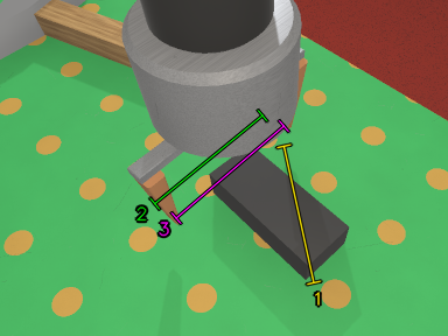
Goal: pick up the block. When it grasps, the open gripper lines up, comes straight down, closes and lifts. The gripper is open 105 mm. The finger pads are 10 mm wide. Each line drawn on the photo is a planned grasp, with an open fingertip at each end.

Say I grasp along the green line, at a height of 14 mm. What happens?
The fingers miss it, and close on air.
